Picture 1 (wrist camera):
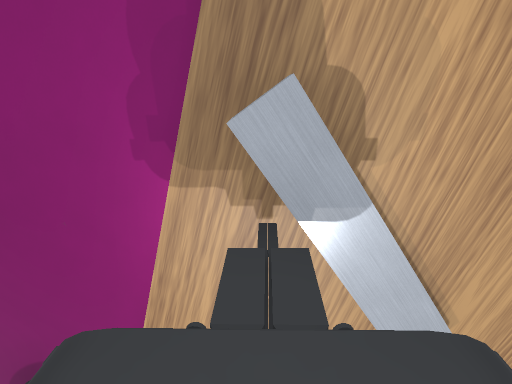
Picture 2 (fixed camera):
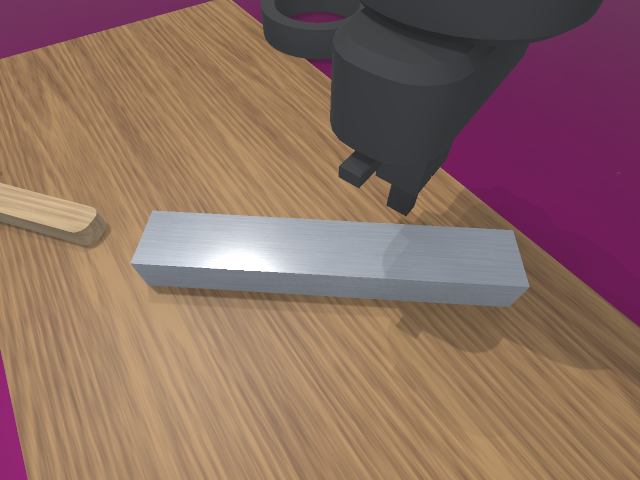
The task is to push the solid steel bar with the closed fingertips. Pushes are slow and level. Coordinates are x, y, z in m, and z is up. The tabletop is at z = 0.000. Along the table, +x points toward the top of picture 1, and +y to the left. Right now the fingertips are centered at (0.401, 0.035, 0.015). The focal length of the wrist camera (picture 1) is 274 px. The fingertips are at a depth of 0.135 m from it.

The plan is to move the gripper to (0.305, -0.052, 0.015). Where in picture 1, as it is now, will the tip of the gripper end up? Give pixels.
(407, 373)

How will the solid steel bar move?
It slides along with almost no turn.
